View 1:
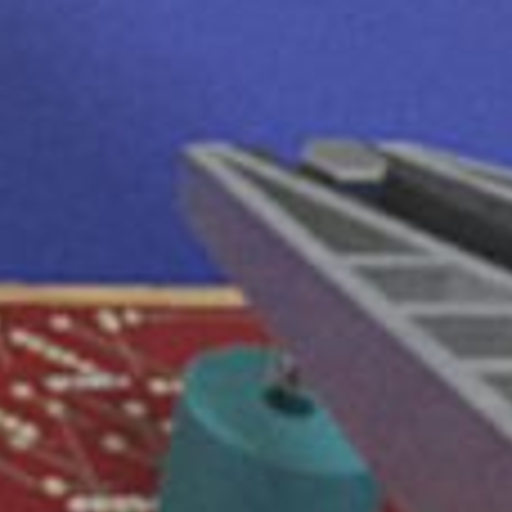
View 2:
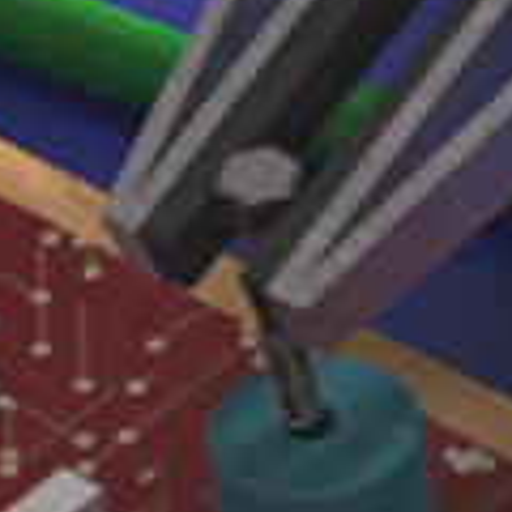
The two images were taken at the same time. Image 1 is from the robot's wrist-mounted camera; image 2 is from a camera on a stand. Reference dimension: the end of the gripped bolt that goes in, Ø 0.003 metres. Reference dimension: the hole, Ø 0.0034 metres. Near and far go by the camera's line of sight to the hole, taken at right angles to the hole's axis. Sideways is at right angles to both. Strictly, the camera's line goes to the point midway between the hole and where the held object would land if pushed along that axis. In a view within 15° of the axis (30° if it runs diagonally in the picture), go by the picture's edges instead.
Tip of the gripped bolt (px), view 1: [291, 380]
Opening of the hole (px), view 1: [289, 402]
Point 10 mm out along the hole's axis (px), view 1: [317, 282]
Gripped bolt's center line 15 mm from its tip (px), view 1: [335, 195]
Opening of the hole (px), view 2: [311, 422]
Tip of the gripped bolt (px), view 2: [298, 411]
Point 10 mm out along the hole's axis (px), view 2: [293, 294]
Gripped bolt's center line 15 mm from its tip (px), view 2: [265, 215]
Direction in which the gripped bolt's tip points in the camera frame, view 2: [0.07, 0.64, 0.76]
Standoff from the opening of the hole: 1.3 mm
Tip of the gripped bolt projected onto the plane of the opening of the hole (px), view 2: [300, 427]
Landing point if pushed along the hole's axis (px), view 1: [287, 395]
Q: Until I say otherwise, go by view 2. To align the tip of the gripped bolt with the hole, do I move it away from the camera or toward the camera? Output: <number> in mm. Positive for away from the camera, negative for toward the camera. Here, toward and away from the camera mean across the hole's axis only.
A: 0.3
